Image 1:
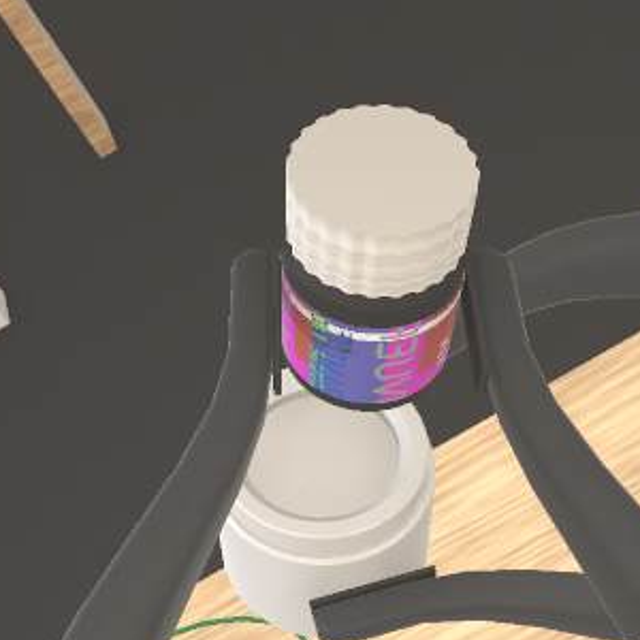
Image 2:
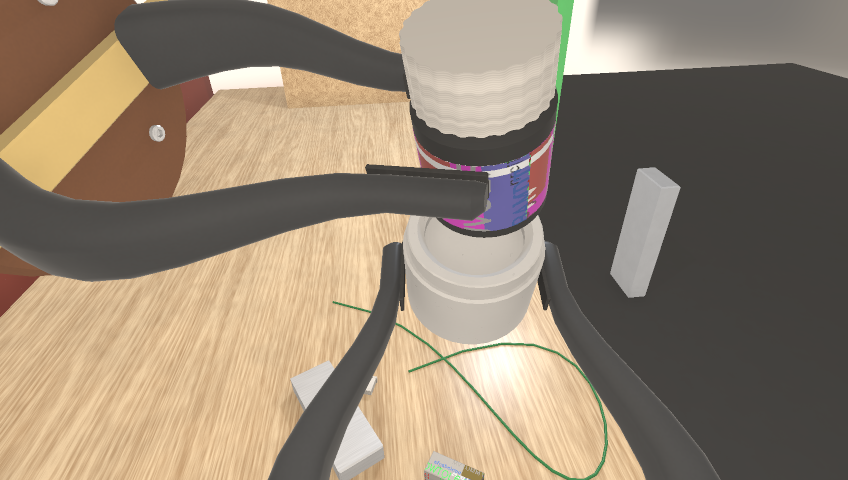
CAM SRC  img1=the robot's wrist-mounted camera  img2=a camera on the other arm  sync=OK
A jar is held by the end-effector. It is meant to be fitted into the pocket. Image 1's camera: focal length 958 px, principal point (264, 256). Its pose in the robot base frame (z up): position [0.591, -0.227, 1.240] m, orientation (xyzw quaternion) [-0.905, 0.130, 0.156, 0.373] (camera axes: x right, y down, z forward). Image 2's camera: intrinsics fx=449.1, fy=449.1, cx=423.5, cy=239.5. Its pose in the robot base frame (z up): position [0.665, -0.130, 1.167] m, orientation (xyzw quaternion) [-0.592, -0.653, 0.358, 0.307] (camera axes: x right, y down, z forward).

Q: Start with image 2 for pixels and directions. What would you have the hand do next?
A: Tilt the jar's back end 6° to the right and 2° away from the viewer, pivoting on its leading end. Shift the jar 1.8 mm to the left and 7.6 mm away from the viewer. Then push it straight in.

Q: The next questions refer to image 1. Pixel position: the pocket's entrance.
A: (320, 442)

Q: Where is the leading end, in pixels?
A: (363, 348)

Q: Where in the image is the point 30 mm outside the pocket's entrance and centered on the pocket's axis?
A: (316, 326)

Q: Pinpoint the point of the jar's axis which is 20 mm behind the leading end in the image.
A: (371, 269)

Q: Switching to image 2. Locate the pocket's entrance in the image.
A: (474, 228)

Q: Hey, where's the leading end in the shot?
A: (486, 195)

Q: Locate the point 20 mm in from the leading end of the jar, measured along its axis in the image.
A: (483, 128)

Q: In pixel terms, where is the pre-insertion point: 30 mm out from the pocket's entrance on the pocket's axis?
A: (483, 146)

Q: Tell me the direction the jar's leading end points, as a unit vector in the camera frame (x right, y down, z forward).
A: [0.14, 0.58, 0.80]

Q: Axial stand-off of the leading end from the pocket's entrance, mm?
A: 22.1 mm

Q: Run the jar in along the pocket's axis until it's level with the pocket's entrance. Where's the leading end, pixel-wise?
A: (478, 251)

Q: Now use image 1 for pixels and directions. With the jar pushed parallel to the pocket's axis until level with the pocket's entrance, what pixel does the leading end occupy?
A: (362, 430)
